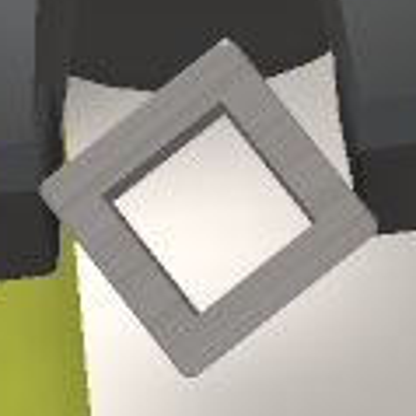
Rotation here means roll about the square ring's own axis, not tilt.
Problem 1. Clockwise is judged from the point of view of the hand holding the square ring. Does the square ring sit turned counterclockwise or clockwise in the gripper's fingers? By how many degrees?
clockwise, 32°

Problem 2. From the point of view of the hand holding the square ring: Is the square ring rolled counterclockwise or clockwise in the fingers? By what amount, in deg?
clockwise, 32°

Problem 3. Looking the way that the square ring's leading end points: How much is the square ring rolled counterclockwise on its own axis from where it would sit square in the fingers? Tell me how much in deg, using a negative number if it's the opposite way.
-32

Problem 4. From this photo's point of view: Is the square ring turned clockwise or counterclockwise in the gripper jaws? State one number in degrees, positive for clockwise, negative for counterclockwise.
-32
